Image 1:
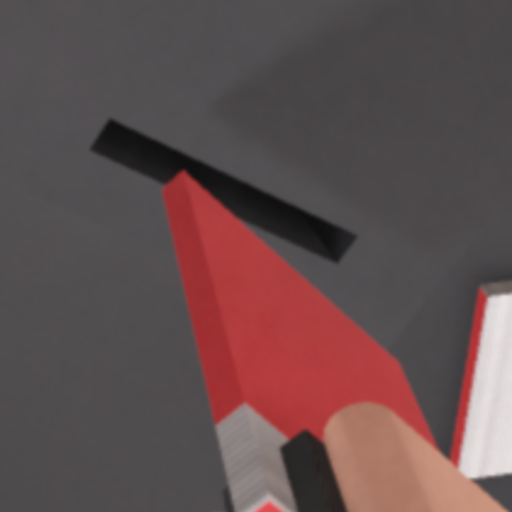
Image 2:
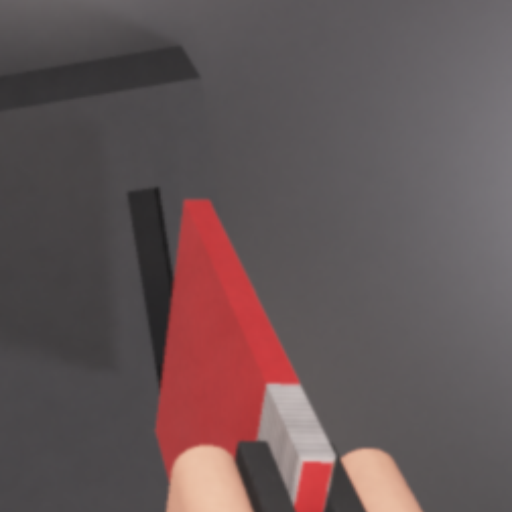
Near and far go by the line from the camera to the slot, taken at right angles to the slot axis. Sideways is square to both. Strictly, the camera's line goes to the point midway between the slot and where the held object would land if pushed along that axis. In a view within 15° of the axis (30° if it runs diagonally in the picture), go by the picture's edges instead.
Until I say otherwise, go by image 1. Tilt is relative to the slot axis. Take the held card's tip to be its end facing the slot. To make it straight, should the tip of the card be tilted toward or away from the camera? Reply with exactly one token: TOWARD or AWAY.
TOWARD
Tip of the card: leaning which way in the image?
Right
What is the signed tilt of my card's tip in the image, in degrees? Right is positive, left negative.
8°
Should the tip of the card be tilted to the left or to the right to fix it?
The tip should be tilted to the left.
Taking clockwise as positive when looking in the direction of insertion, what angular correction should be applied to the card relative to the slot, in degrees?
-13°
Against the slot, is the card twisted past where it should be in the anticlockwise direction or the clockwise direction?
clockwise
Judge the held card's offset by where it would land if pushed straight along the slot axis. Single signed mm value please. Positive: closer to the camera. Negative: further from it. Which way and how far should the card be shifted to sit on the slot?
3
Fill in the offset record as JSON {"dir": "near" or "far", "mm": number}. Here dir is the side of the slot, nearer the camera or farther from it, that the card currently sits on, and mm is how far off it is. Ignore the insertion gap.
{"dir": "far", "mm": 3}
